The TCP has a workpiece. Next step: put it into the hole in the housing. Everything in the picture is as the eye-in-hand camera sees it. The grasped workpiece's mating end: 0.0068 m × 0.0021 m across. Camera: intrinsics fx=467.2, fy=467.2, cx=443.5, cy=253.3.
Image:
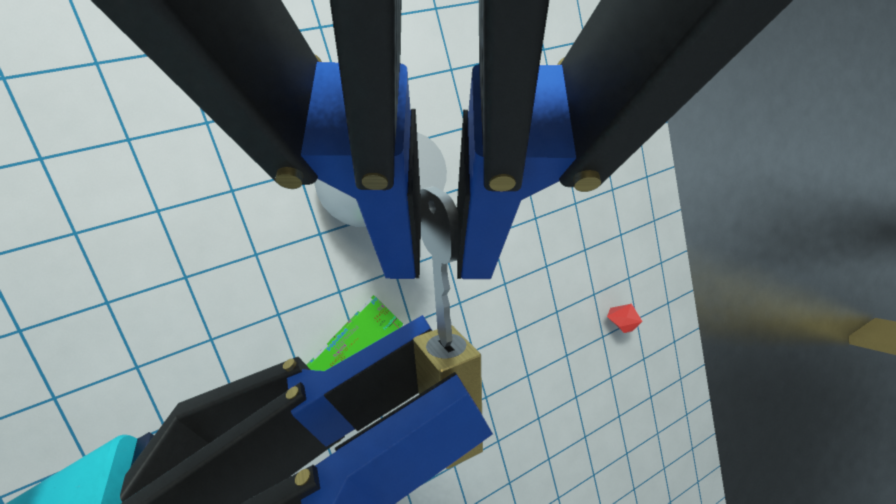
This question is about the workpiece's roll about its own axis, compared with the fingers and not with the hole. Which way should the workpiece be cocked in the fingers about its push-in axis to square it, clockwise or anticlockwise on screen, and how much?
clockwise, 28°
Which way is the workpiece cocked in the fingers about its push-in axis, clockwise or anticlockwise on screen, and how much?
anticlockwise, 28°
